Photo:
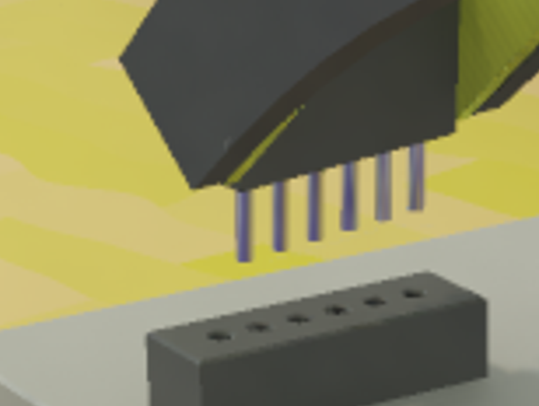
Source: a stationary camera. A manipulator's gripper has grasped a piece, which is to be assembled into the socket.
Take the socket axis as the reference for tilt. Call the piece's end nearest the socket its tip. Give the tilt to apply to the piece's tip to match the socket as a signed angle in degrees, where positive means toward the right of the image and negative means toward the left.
+2°
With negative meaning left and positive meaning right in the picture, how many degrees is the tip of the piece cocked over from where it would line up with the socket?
-2°
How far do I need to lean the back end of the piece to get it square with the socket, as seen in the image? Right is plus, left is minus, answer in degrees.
-2°
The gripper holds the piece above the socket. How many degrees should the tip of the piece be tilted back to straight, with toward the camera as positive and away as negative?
+2°
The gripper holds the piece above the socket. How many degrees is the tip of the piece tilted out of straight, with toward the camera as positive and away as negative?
-2°
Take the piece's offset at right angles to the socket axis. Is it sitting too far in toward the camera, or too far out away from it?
Too far in toward the camera
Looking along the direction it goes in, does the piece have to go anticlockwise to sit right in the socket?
No
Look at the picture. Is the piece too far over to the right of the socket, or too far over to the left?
right
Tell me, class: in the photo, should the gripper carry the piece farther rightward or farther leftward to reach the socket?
It should carry it farther leftward.
